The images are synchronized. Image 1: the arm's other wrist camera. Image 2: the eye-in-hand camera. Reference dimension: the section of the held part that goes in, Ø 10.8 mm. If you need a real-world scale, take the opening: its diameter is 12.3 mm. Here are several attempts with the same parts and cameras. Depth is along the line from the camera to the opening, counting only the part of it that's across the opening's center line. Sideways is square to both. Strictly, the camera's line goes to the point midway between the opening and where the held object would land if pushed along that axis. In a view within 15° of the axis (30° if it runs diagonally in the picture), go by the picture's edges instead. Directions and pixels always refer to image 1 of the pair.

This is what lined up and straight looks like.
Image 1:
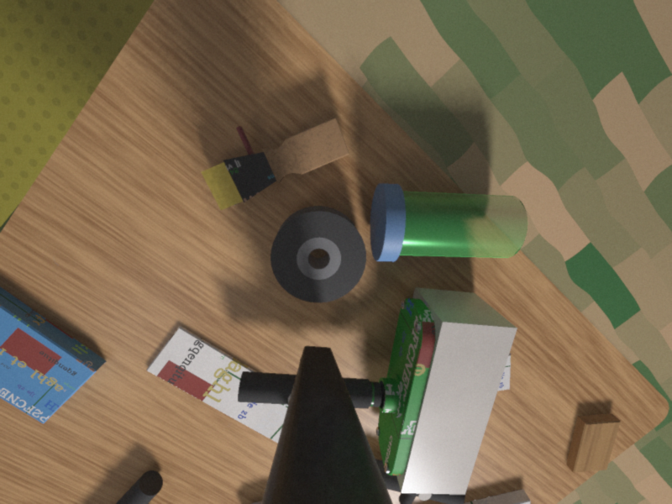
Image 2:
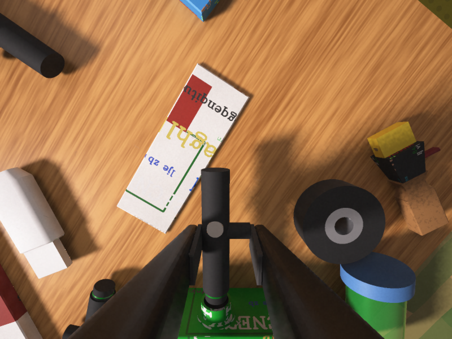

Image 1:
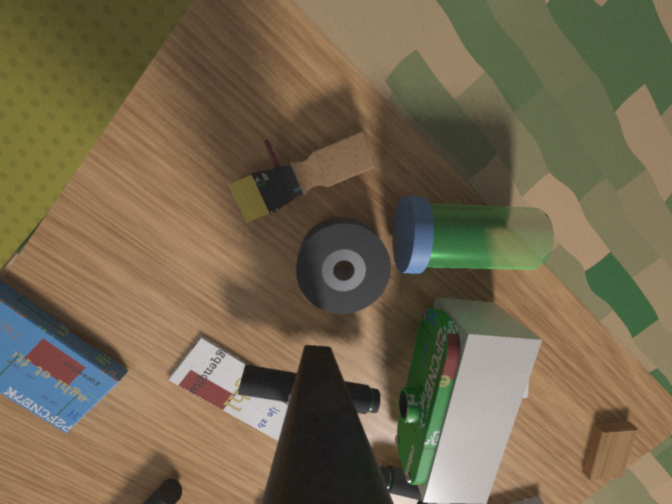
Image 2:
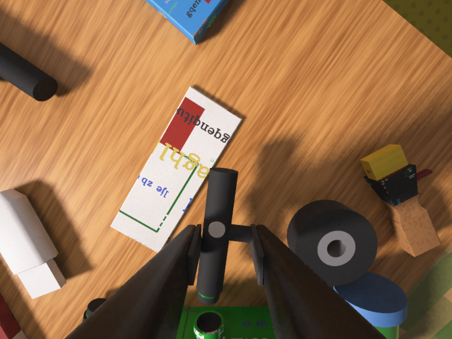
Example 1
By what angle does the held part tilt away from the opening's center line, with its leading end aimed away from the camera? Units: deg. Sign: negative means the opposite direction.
5
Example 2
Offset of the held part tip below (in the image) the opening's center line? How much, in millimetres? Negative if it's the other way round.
-0.8
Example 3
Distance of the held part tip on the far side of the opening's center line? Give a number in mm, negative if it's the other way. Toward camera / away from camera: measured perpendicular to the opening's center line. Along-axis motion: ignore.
1.4
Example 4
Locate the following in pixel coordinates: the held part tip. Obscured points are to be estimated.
(376,401)

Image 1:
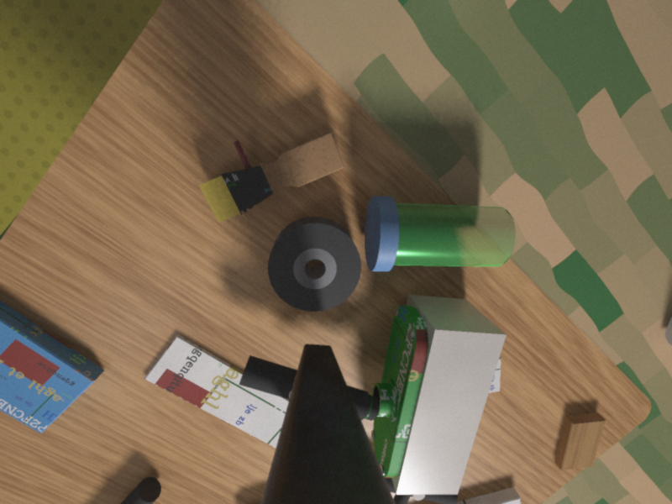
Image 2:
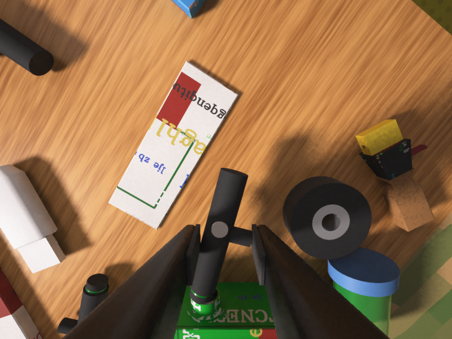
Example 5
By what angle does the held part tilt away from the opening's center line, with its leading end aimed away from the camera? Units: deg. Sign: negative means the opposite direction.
9
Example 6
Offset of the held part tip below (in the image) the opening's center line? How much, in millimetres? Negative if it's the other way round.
4.1
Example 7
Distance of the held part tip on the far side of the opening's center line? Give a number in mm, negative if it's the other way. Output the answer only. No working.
-0.9
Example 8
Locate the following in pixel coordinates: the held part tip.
(373,408)

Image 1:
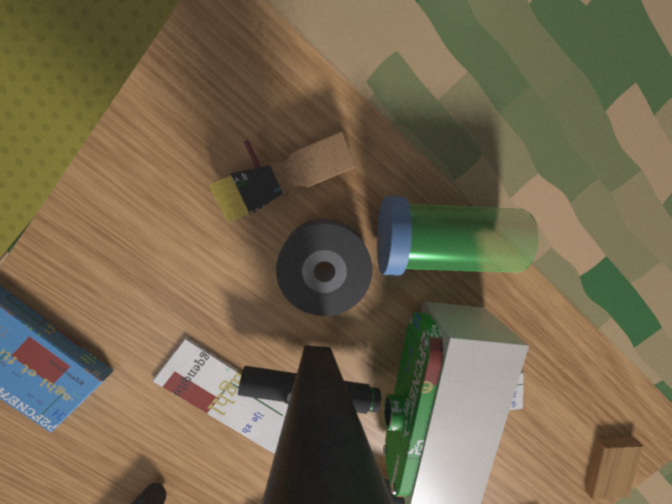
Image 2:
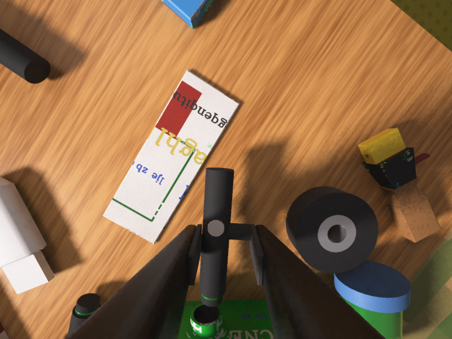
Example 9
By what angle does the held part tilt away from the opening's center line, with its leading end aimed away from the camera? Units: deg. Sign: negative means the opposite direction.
2
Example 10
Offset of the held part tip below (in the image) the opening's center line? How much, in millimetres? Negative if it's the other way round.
-4.3
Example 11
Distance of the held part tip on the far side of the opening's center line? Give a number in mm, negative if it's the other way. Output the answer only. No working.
1.6
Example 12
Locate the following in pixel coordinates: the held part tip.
(378,400)

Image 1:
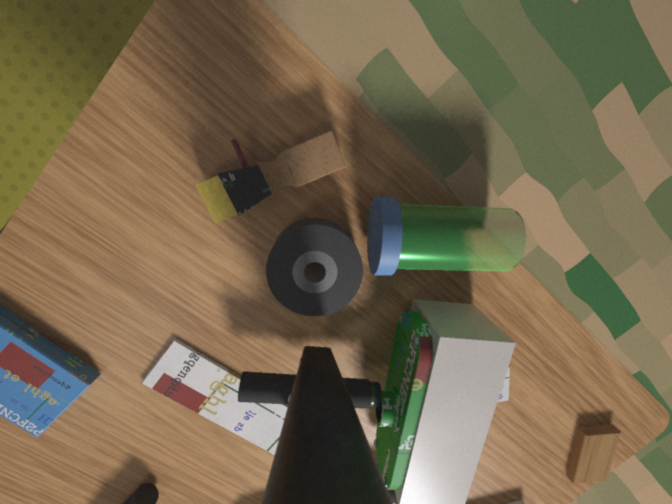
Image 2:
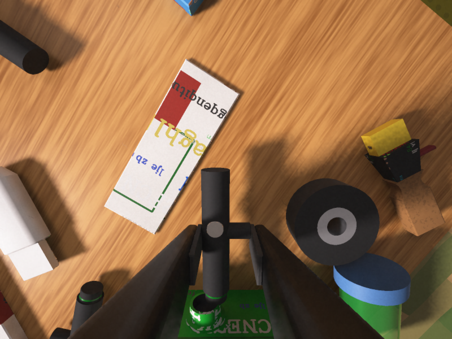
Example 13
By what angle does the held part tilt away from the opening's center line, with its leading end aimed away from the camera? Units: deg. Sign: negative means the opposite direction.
0
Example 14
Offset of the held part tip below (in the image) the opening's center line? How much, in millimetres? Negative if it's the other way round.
-5.8
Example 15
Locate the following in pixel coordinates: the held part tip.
(378,394)

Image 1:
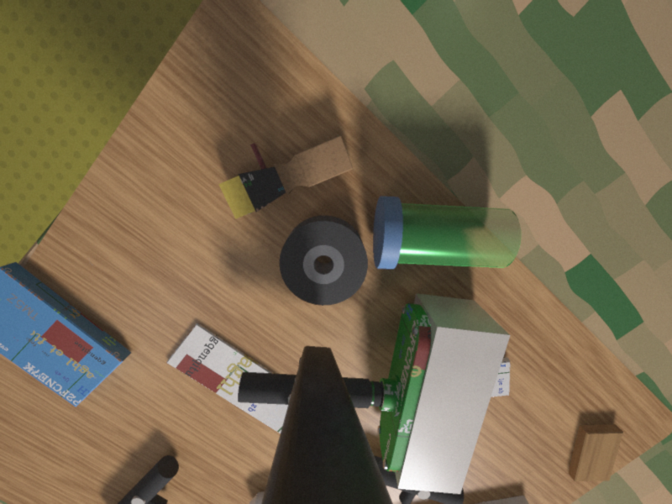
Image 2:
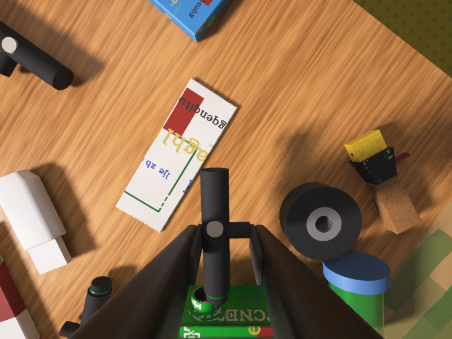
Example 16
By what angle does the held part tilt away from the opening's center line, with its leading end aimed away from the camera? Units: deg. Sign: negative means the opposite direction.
1
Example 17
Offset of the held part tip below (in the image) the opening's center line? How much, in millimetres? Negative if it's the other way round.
0.1
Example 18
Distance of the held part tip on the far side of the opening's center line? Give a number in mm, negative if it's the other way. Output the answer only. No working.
-10.0
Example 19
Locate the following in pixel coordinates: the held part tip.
(379,393)
